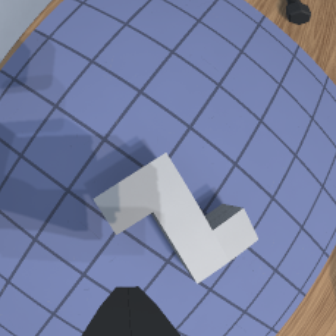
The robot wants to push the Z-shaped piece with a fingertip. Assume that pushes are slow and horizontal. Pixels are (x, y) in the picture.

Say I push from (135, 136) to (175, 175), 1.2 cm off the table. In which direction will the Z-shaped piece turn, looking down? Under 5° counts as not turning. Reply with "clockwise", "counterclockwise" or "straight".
clockwise
